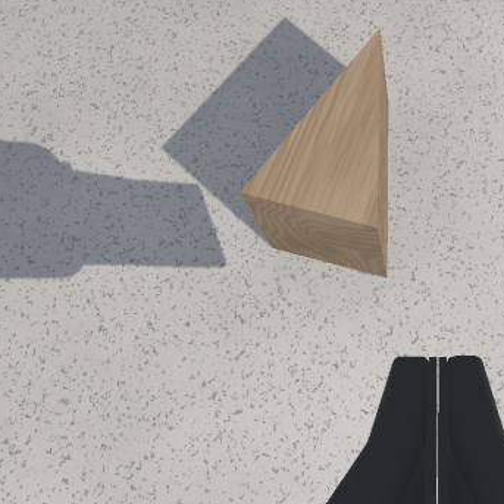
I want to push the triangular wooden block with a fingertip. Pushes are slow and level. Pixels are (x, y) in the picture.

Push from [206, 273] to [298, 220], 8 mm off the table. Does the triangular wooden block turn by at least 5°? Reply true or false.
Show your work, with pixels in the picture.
In the picture, it goes mostly right.
The center of mass is at [343, 176]. Projected to the push's height, it's at [347, 193].
The push's line passes through the center of mass.
Pushing right, through the center of mass, slides it with almost no turn.
Answer: false
